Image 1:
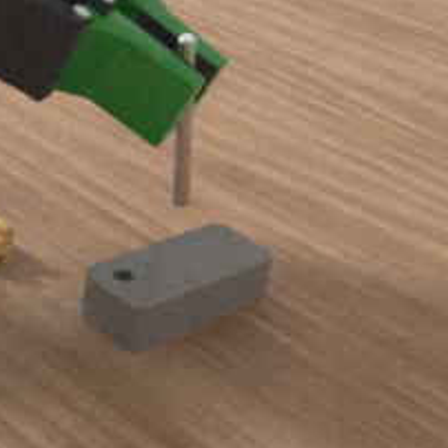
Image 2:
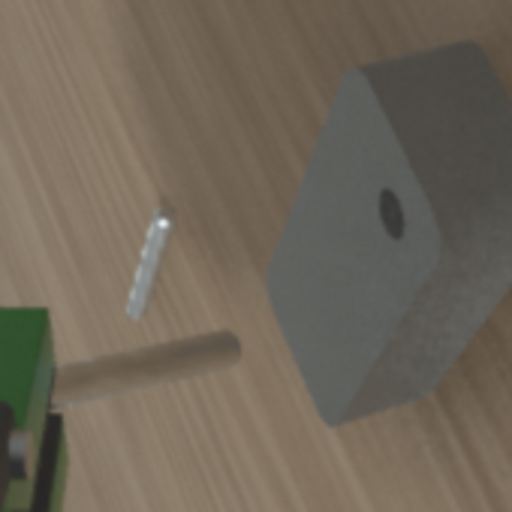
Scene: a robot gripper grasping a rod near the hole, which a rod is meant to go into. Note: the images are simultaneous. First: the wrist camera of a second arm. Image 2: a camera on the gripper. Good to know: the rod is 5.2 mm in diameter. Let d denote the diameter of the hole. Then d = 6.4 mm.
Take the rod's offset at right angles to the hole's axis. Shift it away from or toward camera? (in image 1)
Toward
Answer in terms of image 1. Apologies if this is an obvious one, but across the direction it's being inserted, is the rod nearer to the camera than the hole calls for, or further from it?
further
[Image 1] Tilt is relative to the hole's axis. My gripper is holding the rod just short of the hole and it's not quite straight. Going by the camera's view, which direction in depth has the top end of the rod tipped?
Toward the camera
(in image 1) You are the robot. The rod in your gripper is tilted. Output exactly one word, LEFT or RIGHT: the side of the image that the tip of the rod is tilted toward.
RIGHT
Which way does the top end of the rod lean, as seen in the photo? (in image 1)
Left
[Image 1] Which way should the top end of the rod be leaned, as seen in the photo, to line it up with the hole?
Right
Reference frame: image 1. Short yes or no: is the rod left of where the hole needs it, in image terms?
No
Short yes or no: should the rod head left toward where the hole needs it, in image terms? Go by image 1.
Yes
